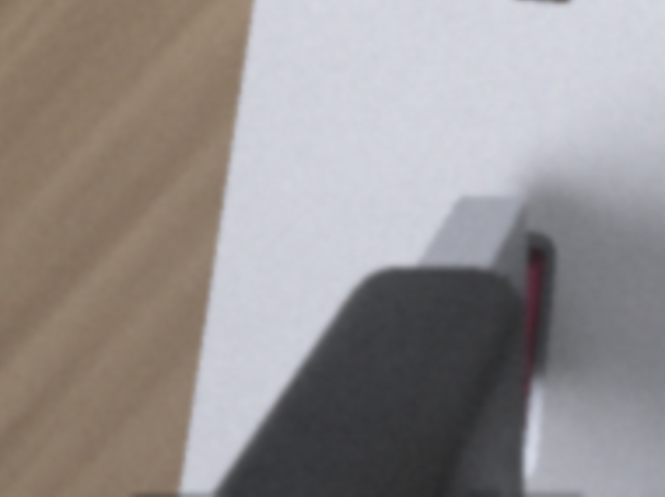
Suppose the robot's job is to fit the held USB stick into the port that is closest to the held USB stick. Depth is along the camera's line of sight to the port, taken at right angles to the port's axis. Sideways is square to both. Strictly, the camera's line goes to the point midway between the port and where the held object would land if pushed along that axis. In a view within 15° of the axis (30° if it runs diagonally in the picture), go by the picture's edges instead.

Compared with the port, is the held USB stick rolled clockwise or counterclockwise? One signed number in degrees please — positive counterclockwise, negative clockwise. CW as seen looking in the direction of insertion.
0.7
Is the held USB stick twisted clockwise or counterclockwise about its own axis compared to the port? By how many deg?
Counterclockwise, 0.7 deg
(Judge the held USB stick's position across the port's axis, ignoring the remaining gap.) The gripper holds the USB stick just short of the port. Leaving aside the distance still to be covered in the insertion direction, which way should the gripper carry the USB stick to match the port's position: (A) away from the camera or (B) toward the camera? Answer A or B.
A
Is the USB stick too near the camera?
Yes
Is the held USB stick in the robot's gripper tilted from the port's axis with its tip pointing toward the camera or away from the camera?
Away
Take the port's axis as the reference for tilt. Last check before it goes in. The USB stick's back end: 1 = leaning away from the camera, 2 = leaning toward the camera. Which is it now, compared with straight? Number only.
2
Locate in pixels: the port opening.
(502, 349)
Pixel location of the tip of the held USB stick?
(492, 289)
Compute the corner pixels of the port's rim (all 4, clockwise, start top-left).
(481, 237), (547, 248), (524, 467), (456, 452)
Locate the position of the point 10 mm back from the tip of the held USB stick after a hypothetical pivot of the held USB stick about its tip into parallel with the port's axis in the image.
(389, 325)
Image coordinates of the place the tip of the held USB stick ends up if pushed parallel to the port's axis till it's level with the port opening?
(513, 282)
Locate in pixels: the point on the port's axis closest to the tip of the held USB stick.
(481, 358)
